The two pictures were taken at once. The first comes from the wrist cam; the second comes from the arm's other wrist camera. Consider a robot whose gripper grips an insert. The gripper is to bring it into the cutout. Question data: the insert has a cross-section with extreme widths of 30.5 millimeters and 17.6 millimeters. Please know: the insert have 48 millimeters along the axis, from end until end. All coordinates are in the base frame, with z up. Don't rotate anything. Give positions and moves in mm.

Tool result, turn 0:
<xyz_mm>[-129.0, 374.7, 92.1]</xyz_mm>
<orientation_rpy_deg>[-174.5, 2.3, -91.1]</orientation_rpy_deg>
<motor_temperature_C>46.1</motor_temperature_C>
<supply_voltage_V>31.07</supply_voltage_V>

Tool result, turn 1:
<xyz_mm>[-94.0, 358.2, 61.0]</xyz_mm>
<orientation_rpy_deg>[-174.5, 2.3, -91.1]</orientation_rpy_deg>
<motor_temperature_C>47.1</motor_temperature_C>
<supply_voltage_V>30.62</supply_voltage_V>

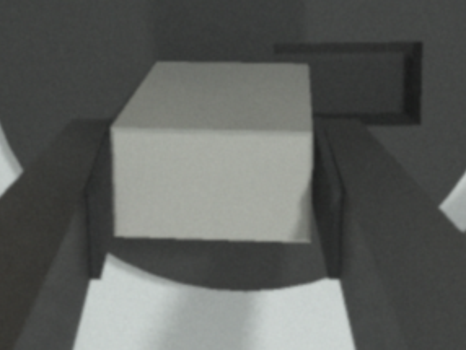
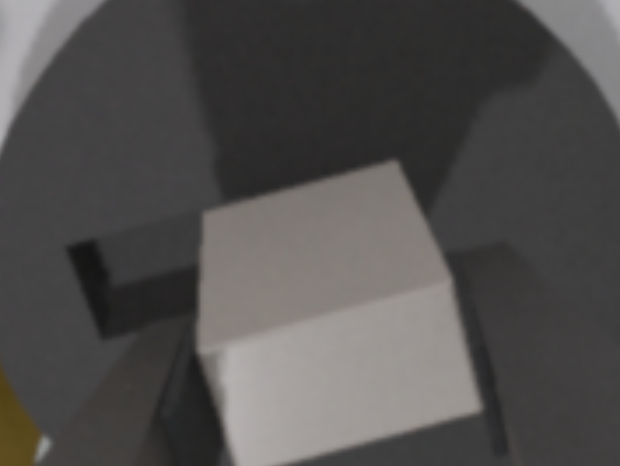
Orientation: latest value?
[-174.5, 2.3, -91.1]
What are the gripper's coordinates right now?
[-94.0, 358.2, 61.0]
